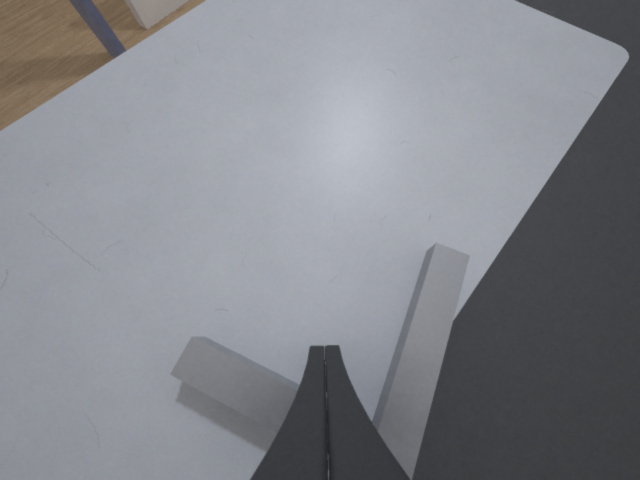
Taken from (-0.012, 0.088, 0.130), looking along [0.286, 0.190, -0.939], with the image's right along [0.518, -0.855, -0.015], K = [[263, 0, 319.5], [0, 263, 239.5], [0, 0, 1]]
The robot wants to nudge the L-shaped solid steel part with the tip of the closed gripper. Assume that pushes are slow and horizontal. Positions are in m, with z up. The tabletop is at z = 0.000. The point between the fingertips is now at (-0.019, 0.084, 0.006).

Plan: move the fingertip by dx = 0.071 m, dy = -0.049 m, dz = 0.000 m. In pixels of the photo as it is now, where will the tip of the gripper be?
(489, 274)

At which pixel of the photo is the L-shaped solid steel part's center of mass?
(353, 372)

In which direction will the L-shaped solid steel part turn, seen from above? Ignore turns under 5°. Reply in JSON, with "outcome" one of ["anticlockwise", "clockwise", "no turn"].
{"outcome": "clockwise"}
